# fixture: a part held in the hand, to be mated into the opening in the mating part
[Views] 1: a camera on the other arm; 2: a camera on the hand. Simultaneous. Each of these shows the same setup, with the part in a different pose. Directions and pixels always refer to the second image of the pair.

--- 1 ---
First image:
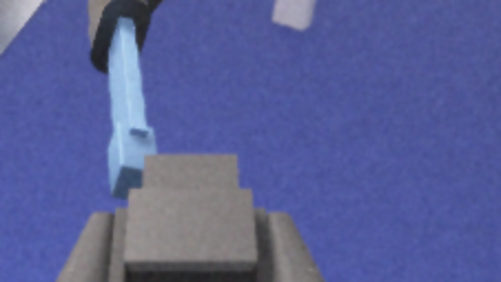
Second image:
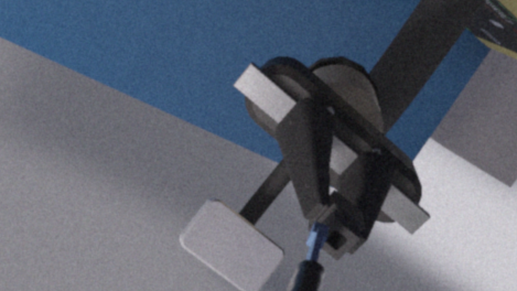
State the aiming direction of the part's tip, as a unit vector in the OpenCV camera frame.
[0.13, -0.32, 0.94]

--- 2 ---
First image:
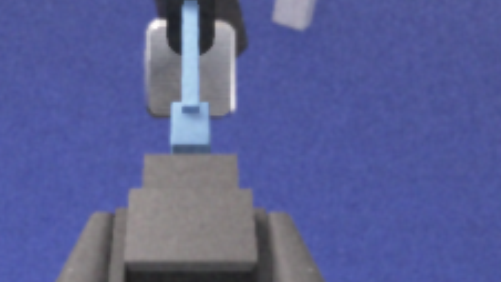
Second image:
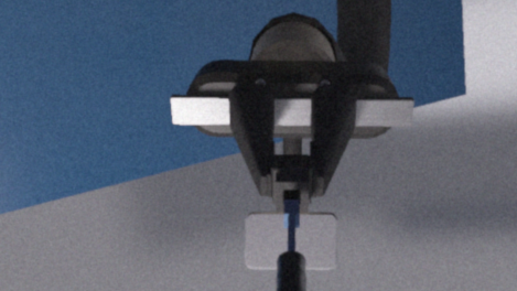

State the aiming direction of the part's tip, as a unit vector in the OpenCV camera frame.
[-0.01, -0.45, 0.89]

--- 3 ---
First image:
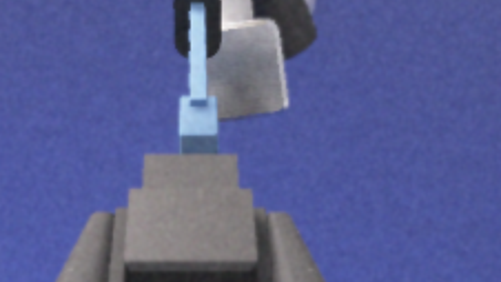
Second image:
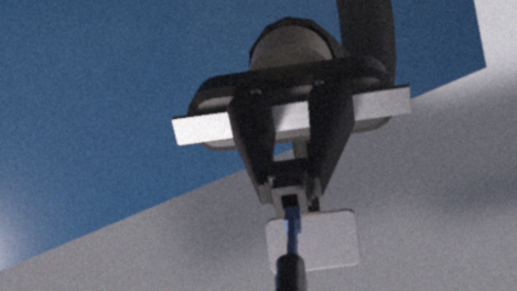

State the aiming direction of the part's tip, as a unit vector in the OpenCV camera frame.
[0.00, -0.42, 0.91]

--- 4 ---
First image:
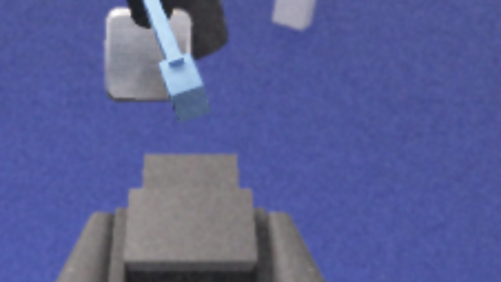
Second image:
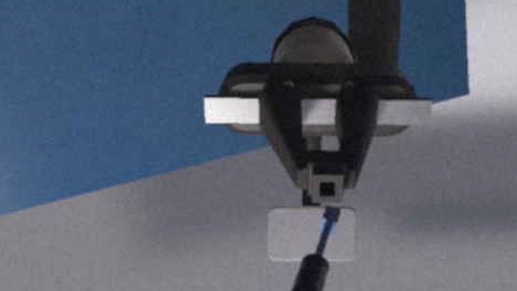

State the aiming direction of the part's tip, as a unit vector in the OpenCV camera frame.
[0.19, -0.42, 0.89]

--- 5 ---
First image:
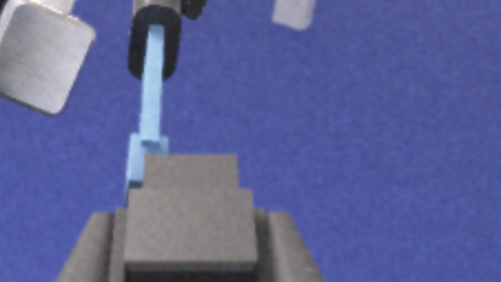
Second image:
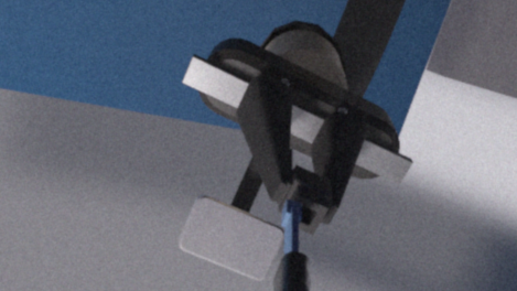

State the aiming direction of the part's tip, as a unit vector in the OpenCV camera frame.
[-0.01, -0.45, 0.89]
